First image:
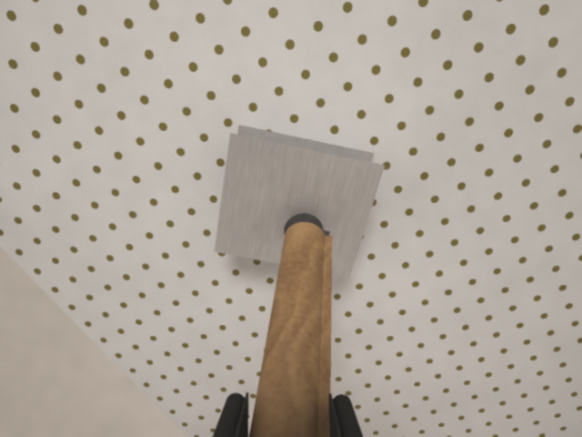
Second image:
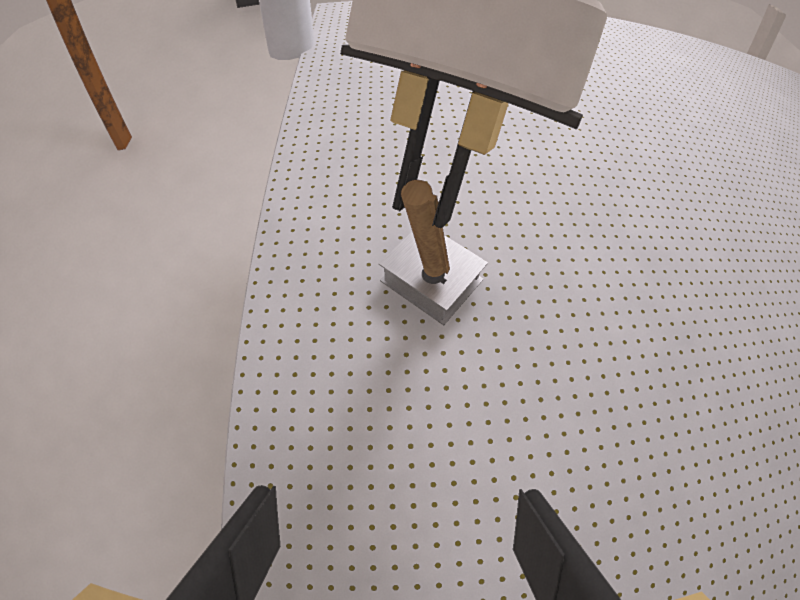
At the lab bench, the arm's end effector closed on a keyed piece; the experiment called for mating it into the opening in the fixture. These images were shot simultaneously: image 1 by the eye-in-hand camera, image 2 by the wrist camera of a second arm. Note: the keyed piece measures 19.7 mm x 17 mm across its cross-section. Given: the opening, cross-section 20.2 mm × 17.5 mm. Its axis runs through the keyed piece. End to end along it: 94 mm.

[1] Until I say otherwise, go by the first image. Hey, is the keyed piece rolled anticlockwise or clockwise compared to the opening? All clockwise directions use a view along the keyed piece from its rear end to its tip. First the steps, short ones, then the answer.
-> Across its tip, its midline runs from [281, 237] to [328, 239]
Matched to the opening, that would run from [281, 233] to [327, 243]
So it's rolled about 11° anticlockwise
=> Anticlockwise
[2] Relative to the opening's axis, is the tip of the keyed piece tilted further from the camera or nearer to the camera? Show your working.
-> If it were straight, the keyed piece would be seen about 26° from end-on
It's seen about 39° from end-on
Its rear end leans 39 - 26 = 13° further from the camera, so its tip points nearer to the camera
=> Nearer
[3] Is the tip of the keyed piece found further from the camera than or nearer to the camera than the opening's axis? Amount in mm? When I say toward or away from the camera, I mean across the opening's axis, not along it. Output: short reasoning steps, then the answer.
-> The first image: tip at [304, 238], opening at [303, 231]
The second image: tip at [434, 266], opening at [433, 274]
Let g be the gap along the axis, d the offset away from the first image's camera, and s the offset to the right in the first image
s ≈ 0.4 mm
In the first image it looks 2.9 mm out along the axis: 0.41 g + 0.91 d = 2.9
In the second image it looks 5.8 mm out along the axis: 0.57 g - 0.78 d - 0.26 s = 5.8
Solving: g = 9.1 mm, d = -0.9 mm
=> Nearer, 0.9 mm
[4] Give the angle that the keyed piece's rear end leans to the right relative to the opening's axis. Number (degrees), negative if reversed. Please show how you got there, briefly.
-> Tip at [304, 238]
50 mm back along its center line: [294, 340]
If it were straight, that would be at [307, 312]
The difference has a component of 13.9 px to the left
At about 3.34 px/mm, that's 13.9 / 3.34 = 4.2 mm
Its rear end leans asin(4.2 / 50) = 5° that way, so its tip points to the right
=> -5
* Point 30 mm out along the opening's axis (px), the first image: [304, 265]
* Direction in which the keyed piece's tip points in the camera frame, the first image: [0.10, -0.59, 0.80]
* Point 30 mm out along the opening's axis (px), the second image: [435, 249]
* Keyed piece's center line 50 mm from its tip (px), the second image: [426, 232]
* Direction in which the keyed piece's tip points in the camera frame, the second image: [0.17, 0.36, 0.92]
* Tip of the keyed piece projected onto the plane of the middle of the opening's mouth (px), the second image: [434, 273]
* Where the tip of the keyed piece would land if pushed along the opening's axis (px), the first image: [304, 229]
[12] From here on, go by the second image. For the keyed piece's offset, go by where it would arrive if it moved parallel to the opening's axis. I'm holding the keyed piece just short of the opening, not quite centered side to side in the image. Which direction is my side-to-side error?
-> Rightward.
